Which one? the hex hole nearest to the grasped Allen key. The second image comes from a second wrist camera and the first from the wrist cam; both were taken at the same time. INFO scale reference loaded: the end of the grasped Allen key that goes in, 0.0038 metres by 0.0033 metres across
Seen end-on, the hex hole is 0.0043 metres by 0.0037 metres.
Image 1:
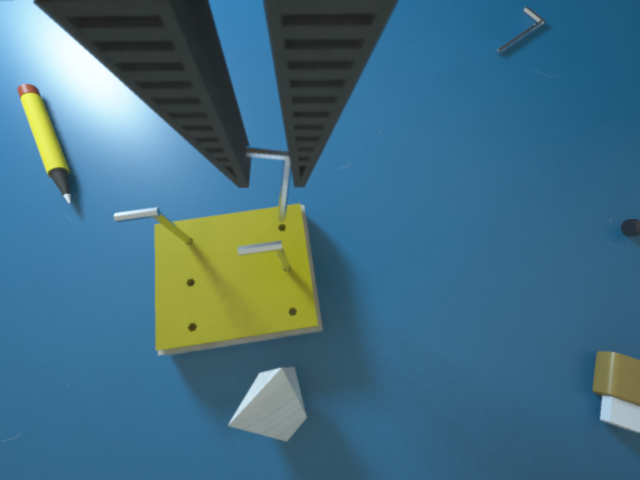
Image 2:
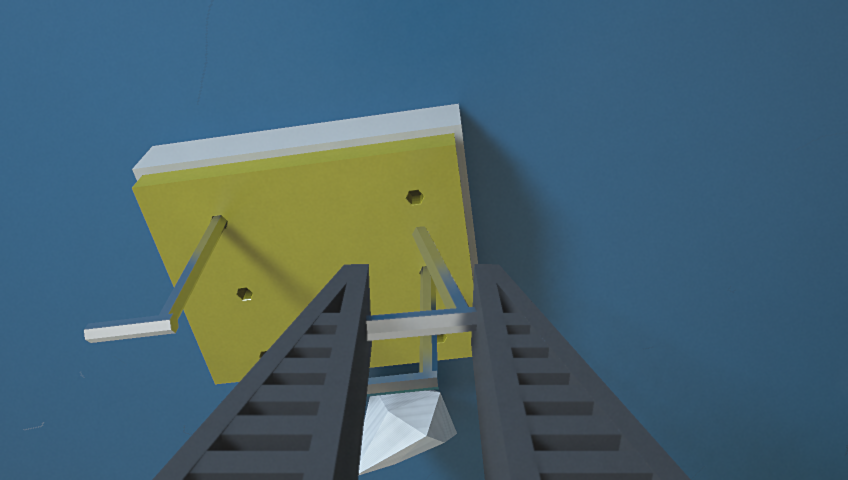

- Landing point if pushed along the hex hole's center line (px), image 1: (284, 229)
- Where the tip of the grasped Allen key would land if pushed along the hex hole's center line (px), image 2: (420, 201)

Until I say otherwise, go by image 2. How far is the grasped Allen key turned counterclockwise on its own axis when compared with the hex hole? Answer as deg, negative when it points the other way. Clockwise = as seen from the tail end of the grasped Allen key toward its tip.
-8

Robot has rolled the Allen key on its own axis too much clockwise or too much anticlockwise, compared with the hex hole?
clockwise

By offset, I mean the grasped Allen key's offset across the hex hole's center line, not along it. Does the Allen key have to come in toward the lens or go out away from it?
in

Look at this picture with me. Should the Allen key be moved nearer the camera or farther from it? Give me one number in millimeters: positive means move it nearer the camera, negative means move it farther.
+1.1 mm
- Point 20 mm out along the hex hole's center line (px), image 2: (413, 242)
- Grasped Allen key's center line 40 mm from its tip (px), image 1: (287, 160)

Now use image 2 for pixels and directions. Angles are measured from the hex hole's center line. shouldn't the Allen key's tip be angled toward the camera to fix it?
yes

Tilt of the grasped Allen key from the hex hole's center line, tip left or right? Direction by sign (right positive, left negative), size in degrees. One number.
-9

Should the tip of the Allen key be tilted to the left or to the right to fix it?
The tip should be tilted to the right.
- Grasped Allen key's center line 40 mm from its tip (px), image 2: (459, 311)
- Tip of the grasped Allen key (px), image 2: (420, 233)
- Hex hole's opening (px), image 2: (414, 197)
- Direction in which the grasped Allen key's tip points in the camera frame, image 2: [-0.16, -0.32, 0.93]
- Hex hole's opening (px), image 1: (282, 227)
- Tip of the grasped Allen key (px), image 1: (281, 219)
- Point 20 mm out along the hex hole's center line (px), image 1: (277, 212)
